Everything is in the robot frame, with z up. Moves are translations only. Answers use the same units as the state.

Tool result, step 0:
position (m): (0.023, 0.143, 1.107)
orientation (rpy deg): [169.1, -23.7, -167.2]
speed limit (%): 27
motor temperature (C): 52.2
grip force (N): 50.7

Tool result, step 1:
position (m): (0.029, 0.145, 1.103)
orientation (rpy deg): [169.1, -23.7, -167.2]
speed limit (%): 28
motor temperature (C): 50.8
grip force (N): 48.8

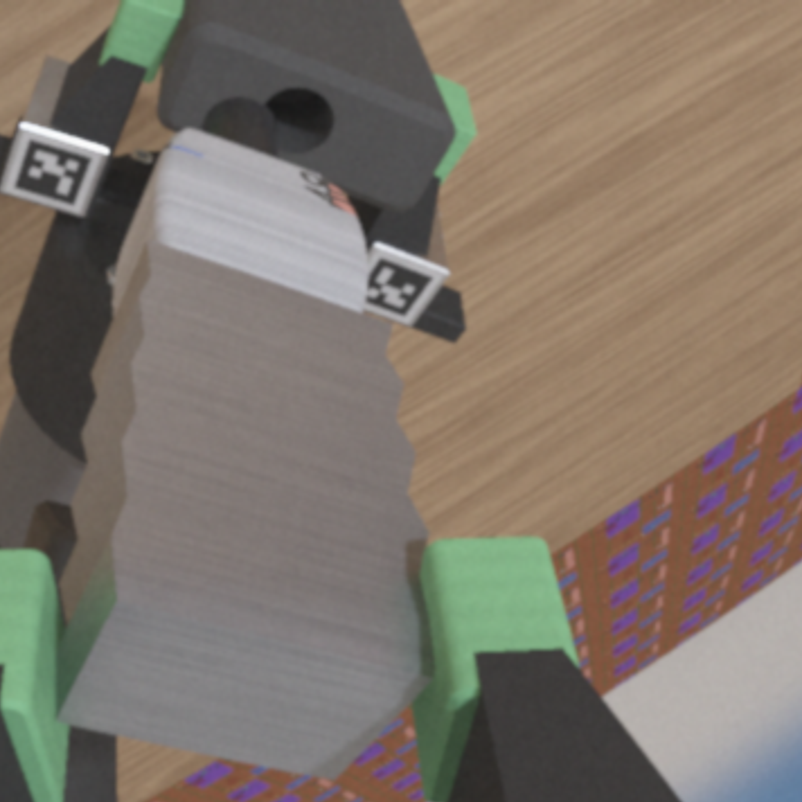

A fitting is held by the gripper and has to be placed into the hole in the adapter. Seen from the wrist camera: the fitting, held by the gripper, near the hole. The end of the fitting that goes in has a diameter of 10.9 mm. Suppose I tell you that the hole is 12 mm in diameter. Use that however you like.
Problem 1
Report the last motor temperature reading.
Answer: 50.8 C
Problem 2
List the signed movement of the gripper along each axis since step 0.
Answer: (0.006, 0.002, -0.004)
